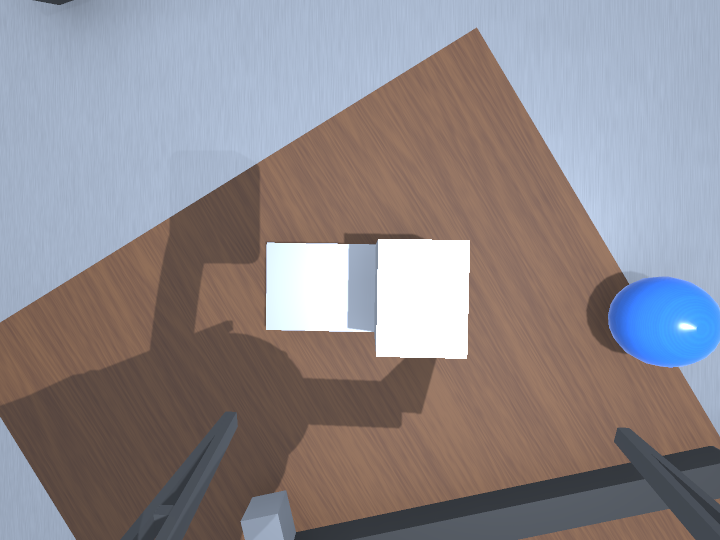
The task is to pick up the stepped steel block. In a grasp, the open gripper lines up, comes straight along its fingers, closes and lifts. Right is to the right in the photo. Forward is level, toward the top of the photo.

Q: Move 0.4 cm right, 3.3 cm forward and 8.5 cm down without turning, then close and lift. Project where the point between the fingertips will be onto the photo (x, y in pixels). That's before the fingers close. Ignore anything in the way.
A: (407, 282)

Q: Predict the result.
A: It's held firmly, and lifts cleanly.
